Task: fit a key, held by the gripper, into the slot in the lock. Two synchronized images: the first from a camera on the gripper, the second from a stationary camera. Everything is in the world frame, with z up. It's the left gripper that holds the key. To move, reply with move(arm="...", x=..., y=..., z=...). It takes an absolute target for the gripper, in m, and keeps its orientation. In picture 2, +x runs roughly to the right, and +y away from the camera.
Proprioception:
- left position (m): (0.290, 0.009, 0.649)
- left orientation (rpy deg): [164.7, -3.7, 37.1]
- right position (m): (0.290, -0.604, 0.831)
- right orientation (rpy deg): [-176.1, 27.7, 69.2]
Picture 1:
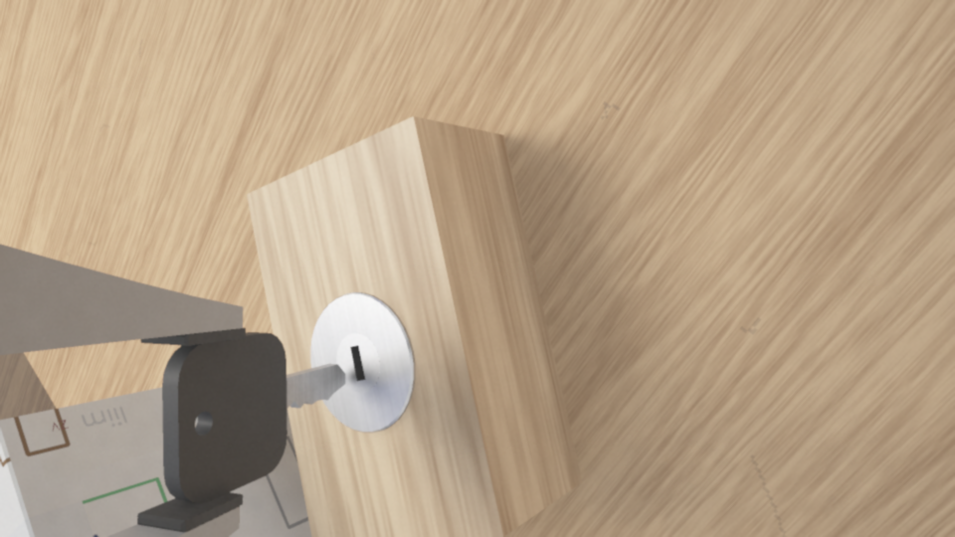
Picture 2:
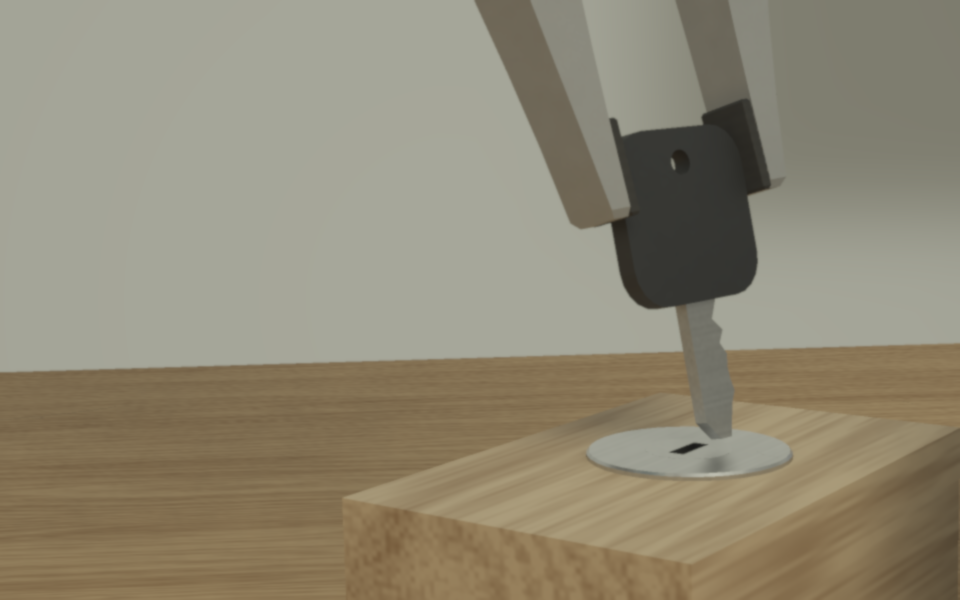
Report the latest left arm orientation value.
[164.7, -3.7, 37.1]
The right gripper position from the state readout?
(0.290, -0.604, 0.831)
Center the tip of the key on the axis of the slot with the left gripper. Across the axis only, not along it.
move(arm="left", x=0.285, y=0.010, z=0.649)
